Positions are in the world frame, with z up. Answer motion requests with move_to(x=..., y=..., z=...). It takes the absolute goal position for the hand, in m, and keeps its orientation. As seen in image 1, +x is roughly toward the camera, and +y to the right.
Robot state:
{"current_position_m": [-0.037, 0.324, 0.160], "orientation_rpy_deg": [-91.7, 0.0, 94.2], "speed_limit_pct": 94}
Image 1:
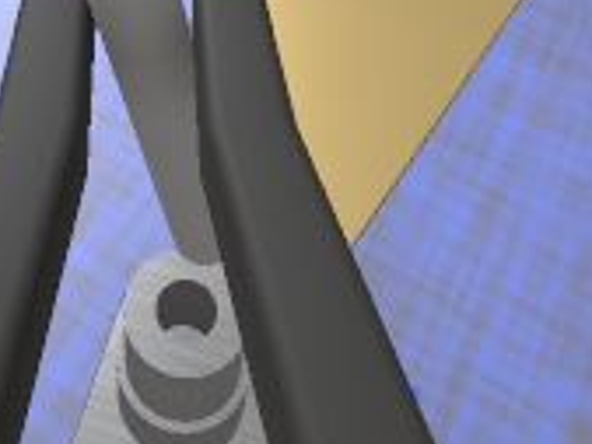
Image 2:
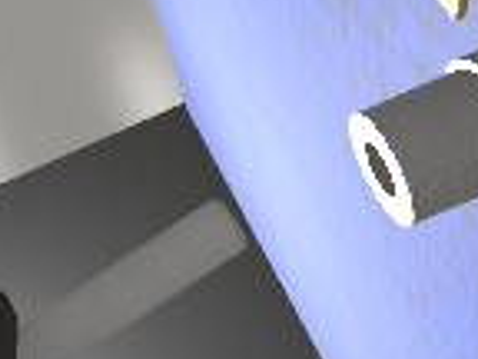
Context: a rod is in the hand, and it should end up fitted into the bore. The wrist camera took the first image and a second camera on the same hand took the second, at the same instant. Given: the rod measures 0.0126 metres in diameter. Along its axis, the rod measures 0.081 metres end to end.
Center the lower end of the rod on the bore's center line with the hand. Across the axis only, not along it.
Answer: move_to(x=-0.038, y=0.321, z=0.160)
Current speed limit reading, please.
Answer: 94%
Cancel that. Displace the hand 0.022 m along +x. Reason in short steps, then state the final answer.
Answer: Now at [-0.037, 0.324, 0.160]
Move by [0.022, 0.000, 0.000]
x: -0.037 + 0.022 = -0.015
y: 0.324 + 0.000 = 0.324
z: 0.160 + 0.000 = 0.160
Answer: move_to(x=-0.015, y=0.324, z=0.160)
